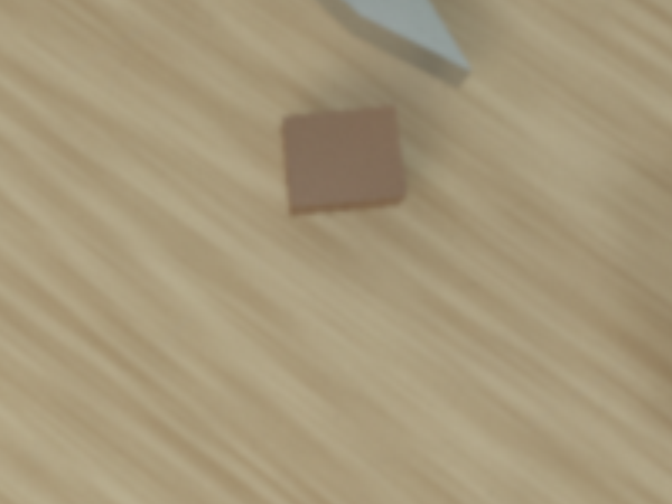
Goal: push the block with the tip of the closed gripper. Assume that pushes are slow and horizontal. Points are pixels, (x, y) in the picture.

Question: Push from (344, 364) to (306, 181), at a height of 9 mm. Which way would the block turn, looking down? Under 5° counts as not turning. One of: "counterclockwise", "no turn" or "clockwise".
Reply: clockwise
